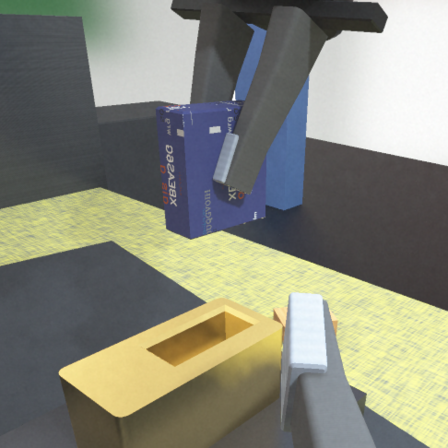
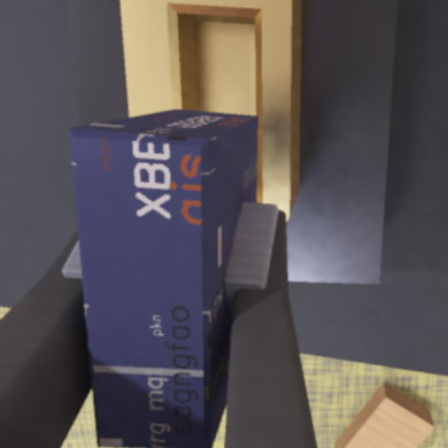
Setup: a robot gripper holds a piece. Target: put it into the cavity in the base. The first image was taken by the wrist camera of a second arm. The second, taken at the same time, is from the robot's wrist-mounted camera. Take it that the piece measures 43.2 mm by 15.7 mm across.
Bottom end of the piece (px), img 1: (218, 224)
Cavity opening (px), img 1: (202, 332)
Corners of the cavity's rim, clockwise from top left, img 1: (144, 345), (224, 307), (254, 321), (175, 363)
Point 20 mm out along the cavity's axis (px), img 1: (199, 292)
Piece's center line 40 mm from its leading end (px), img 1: (214, 124)
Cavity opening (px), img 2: (217, 111)
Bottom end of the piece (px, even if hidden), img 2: (218, 220)
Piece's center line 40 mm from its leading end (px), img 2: (162, 290)
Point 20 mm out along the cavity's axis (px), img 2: (200, 114)
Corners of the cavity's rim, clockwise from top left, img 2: (174, 11), (253, 16), (255, 200), (184, 197)
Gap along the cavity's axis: 43.2 mm
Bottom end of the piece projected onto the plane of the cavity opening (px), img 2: (249, 186)
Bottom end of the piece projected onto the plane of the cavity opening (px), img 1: (221, 311)
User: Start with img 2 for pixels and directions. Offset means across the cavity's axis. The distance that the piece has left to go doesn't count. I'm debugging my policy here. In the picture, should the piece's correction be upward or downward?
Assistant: Upward
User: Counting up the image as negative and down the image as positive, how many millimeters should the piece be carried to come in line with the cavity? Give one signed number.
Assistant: -20.0 mm
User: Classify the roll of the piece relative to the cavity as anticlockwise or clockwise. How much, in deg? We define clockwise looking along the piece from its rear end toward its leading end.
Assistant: Clockwise, 2°
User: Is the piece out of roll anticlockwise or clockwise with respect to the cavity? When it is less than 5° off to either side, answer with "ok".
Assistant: ok
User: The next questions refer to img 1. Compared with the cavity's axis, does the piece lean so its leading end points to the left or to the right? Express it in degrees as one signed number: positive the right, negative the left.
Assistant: 0
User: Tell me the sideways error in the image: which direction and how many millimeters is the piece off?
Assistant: Right, 9.2 mm
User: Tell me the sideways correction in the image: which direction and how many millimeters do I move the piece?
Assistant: Left, 9.2 mm
